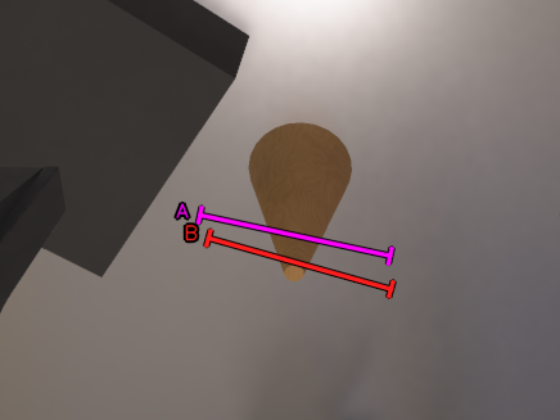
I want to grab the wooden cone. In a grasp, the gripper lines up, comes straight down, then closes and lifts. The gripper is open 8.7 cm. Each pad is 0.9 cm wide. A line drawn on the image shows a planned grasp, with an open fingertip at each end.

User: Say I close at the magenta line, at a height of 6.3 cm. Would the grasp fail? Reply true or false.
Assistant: false
